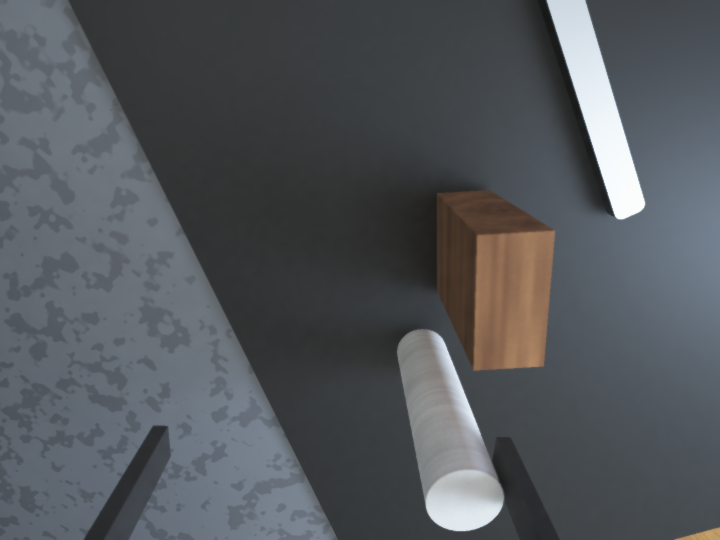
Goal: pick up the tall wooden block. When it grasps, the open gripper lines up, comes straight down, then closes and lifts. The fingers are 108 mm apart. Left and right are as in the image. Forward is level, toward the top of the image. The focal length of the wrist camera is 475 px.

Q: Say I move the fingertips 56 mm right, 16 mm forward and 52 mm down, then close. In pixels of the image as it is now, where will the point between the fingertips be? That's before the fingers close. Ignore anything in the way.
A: (467, 329)

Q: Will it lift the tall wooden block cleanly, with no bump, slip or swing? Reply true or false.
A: false
